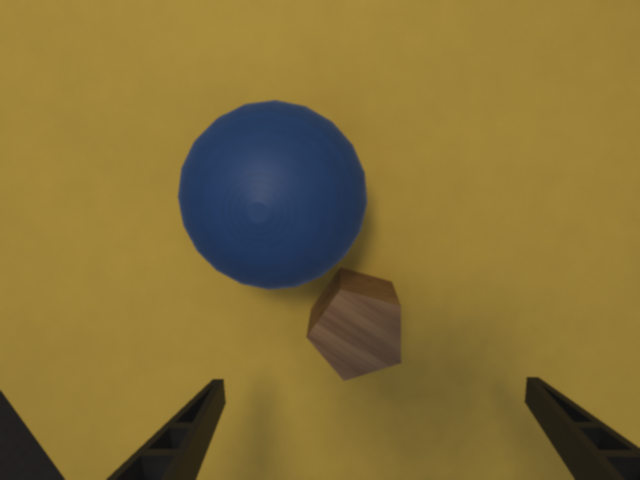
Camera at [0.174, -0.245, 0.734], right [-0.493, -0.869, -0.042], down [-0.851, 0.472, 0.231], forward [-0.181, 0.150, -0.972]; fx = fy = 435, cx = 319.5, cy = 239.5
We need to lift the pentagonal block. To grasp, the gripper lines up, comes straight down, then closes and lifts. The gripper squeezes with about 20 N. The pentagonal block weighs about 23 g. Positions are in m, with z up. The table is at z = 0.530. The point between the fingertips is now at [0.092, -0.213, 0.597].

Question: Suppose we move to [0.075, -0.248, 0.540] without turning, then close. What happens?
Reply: A finger hits the pentagonal block on the way in.

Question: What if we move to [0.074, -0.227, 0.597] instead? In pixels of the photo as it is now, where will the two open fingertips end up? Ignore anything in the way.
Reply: [284, 415] and [584, 414]

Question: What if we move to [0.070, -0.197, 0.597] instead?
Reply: [220, 456] and [508, 456]

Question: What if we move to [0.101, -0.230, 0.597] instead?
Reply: [252, 351] and [562, 349]

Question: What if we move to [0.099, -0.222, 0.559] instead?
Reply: [256, 320] and [502, 317]
